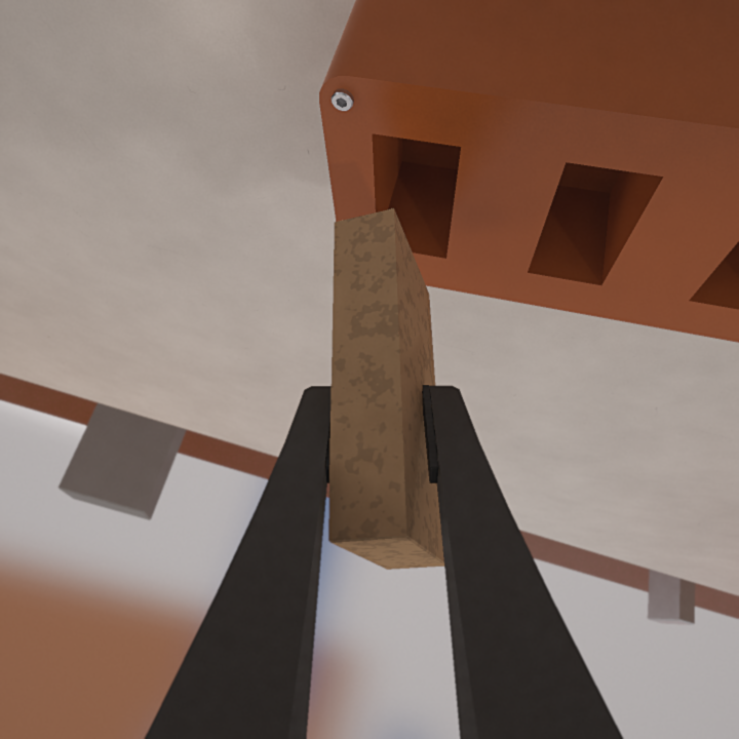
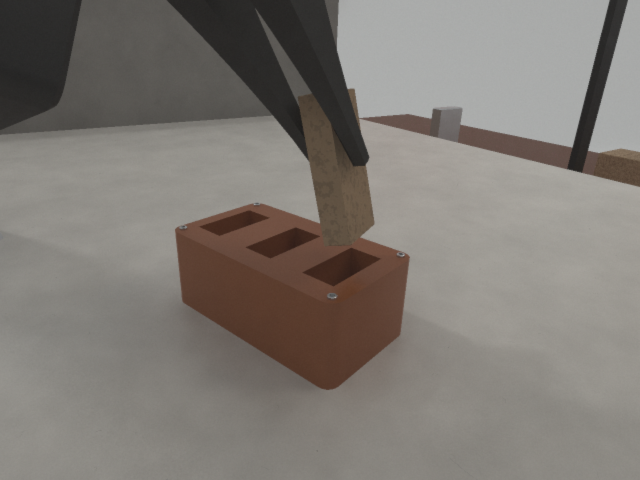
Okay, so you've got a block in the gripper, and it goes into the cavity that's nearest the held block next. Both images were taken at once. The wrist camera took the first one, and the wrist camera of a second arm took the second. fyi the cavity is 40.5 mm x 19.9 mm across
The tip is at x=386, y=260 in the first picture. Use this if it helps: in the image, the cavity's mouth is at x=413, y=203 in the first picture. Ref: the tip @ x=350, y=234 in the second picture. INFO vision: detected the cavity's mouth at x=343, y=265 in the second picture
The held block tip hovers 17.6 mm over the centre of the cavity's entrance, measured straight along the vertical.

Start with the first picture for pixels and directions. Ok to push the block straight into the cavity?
Not yet. Swing the block's tail end 14° left and 4° away from the camera, pivoting on its tip. Turn it 16° clockwise, as seen from its tail end. Shift the block 3 mm right. Then slide it straight in.
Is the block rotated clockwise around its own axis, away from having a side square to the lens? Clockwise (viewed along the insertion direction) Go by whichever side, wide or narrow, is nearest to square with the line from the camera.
no
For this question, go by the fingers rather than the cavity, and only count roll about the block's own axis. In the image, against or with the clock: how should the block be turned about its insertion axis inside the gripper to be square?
with the clock
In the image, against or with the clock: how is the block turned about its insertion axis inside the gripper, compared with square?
against the clock
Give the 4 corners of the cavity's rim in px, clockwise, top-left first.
x=371, y=133, x=461, y=146, x=446, y=258, x=377, y=246
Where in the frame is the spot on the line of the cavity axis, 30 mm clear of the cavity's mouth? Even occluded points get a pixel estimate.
x=386, y=303
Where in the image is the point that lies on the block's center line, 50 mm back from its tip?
x=392, y=461
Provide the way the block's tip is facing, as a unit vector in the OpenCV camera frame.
[-0.01, -0.89, 0.45]
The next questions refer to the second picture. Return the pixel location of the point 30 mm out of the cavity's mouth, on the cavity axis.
x=346, y=210
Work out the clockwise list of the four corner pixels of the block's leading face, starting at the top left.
x=324, y=246, x=350, y=225, x=374, y=224, x=351, y=245
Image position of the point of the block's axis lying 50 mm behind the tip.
x=334, y=132
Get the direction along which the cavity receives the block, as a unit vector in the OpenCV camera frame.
[-0.03, 0.92, 0.40]
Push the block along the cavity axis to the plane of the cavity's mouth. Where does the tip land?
x=348, y=266
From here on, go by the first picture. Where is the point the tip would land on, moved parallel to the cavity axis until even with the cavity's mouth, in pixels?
x=401, y=204
